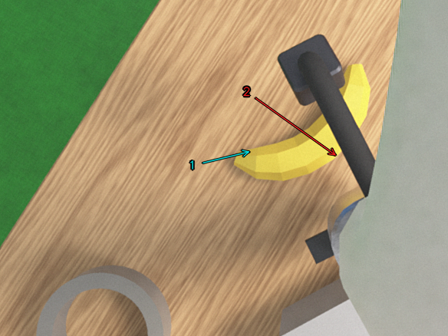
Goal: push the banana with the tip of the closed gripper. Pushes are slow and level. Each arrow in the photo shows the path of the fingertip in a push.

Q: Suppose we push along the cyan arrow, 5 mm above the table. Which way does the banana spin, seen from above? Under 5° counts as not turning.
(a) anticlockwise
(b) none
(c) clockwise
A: b

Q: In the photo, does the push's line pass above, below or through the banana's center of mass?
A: Through it

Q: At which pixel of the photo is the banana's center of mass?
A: (315, 136)

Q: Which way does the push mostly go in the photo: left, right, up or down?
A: right
